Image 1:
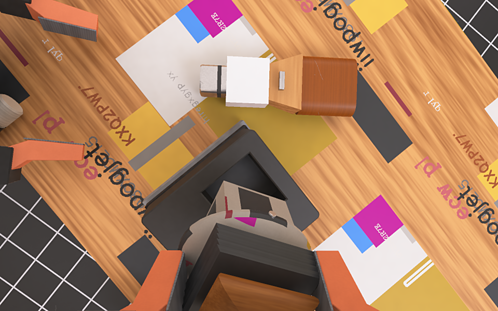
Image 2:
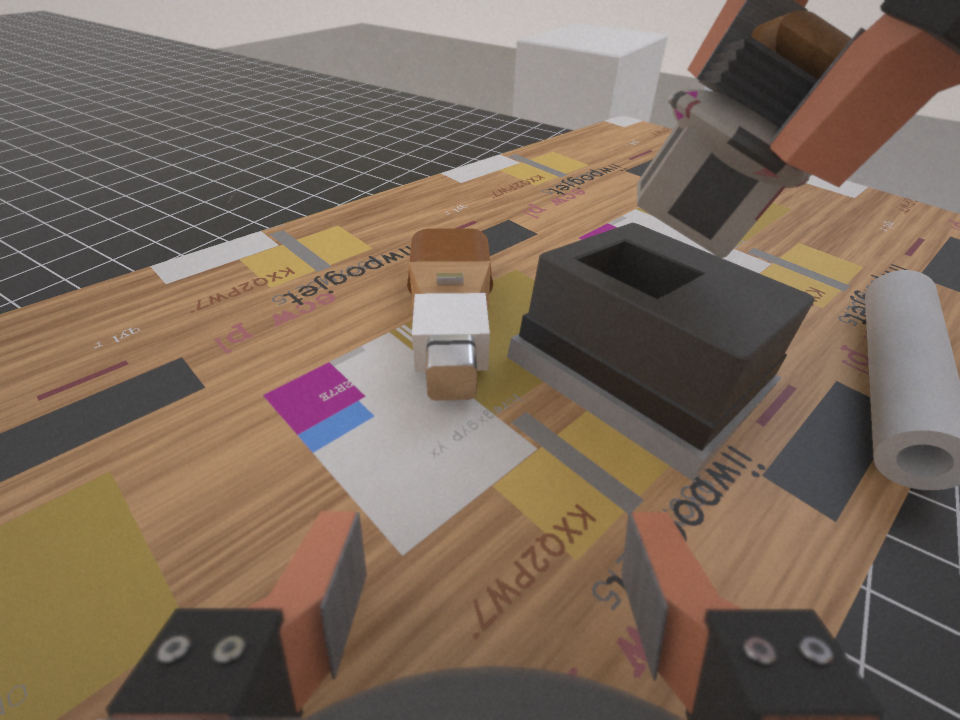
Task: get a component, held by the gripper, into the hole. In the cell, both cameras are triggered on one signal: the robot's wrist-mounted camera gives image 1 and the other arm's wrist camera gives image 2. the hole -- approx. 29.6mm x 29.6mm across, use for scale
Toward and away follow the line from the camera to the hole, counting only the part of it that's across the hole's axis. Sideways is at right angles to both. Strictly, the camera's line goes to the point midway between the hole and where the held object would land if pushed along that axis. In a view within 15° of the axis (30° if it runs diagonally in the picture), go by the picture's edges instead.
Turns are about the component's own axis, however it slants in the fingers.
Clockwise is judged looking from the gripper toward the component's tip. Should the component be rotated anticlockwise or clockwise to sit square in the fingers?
anticlockwise
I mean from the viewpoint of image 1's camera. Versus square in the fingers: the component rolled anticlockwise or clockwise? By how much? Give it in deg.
25 deg clockwise
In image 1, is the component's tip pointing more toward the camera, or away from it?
away
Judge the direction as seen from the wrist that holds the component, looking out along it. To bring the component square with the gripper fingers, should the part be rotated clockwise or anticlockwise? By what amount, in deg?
25 deg anticlockwise
